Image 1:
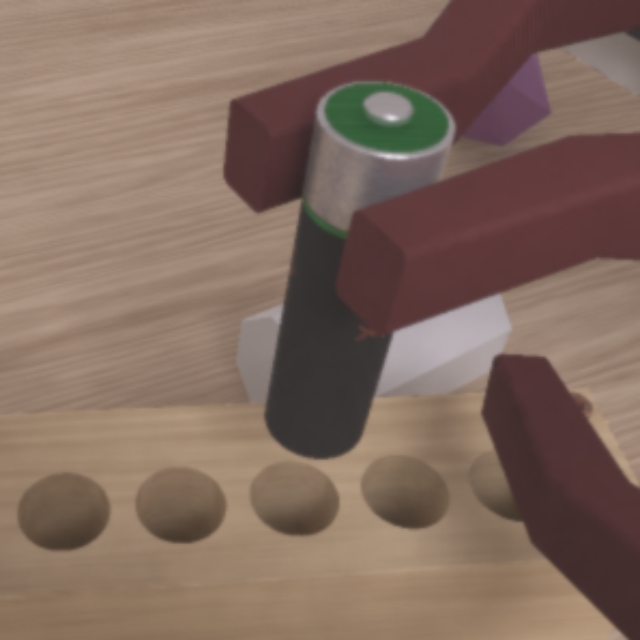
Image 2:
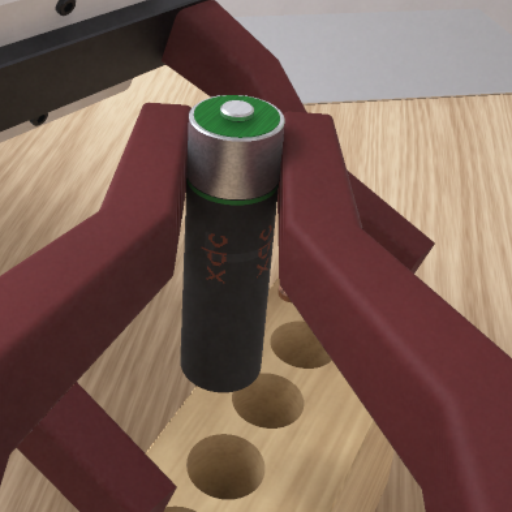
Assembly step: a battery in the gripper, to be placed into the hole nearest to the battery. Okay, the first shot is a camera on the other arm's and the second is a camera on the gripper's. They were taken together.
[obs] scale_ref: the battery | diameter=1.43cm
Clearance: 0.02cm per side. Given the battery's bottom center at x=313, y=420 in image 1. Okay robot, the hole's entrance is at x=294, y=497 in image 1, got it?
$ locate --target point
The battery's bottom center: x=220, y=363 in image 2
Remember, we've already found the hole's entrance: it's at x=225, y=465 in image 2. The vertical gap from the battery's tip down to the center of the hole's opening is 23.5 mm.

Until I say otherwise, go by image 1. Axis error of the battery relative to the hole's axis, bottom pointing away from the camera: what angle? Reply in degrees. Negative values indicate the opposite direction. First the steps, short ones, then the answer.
If it were straight, the battery would be seen about 40° from end-on
It's seen about 40° from end-on
Its tail end leans 40 - 40 = 0°
So: 0
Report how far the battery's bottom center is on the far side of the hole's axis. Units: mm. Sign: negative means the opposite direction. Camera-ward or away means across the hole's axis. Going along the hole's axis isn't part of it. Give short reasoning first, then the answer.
Image 1: bottom at x=313, y=420, hole at x=294, y=497
Image 2: bottom at x=220, y=363, hole at x=225, y=465
Let g be the gap along the axis, d the offset away from image 1's camera, and s the offset to the right in image 1
s ≈ 0.1 mm
In image 1 it looks 11.2 mm out along the axis: 0.58 g + 0.81 d = 11.2
In image 2 it looks 16.6 mm out along the axis: 0.64 g - 0.55 d - 0.54 s = 16.6
Solving: g = 23.5 mm, d = -3.0 mm
So: -3.0
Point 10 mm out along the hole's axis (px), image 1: x=303, y=460
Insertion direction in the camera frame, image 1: [-0.05, 0.69, 0.72]
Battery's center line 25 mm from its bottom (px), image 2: x=228, y=250
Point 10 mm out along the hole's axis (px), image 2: x=228, y=428
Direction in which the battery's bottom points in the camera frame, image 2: [-0.03, 0.88, 0.48]
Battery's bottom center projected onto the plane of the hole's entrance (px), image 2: x=214, y=455
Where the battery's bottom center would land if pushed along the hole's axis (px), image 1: x=291, y=512
